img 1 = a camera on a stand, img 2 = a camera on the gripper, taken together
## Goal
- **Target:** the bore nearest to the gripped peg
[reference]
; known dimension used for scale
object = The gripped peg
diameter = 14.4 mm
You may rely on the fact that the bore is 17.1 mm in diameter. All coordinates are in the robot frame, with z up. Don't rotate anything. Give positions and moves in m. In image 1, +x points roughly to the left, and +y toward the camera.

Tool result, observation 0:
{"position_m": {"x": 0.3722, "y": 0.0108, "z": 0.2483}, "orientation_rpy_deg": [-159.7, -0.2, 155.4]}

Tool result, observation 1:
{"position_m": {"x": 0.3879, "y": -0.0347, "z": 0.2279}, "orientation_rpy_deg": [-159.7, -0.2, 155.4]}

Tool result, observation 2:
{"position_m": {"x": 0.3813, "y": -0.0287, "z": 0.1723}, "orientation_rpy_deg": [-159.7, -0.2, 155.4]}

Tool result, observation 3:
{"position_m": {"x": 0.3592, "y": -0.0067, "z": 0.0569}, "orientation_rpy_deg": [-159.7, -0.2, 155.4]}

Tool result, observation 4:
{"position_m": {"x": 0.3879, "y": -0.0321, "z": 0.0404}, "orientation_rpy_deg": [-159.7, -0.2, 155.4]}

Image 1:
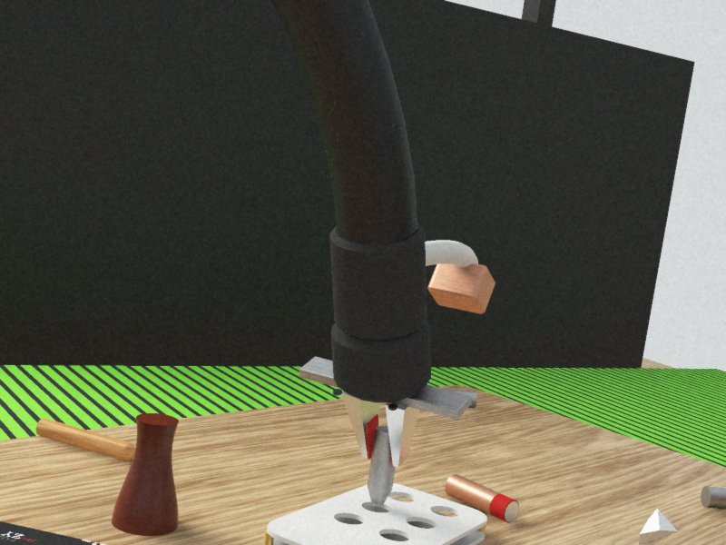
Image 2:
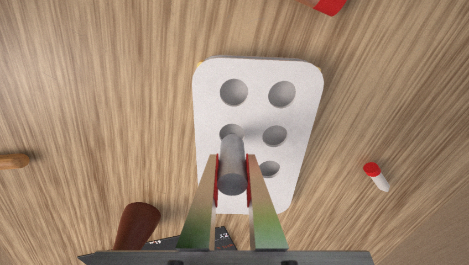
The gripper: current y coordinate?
-0.0321
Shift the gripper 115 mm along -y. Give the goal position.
{"x": 0.3879, "y": -0.1471, "z": 0.0404}
